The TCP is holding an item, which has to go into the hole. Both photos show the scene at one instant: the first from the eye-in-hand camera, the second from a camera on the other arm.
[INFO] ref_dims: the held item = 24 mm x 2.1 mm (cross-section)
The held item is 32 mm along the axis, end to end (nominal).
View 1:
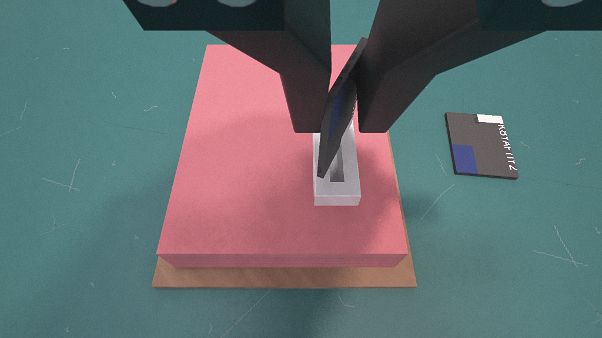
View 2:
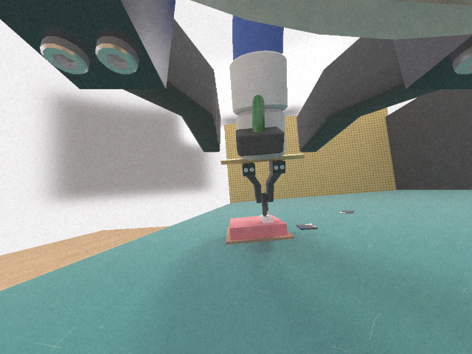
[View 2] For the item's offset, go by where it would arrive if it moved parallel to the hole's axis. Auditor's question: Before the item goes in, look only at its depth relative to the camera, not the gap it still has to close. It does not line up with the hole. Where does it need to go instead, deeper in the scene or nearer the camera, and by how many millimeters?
Deeper in the scene, 1.9 mm
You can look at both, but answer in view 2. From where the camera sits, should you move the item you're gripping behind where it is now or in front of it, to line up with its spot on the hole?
Behind
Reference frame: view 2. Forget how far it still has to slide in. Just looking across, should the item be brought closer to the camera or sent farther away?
farther away
